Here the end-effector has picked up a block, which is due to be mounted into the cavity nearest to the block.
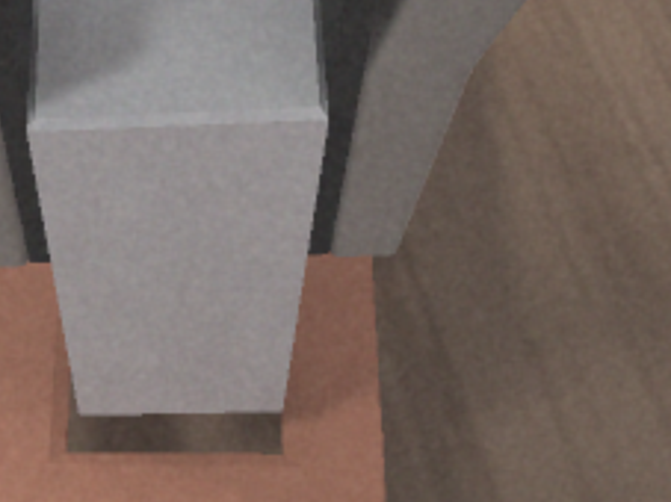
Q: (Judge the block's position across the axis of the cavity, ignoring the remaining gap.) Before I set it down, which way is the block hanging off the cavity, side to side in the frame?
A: Right
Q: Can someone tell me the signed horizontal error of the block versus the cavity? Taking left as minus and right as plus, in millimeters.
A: +1 mm
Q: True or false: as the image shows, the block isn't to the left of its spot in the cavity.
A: True
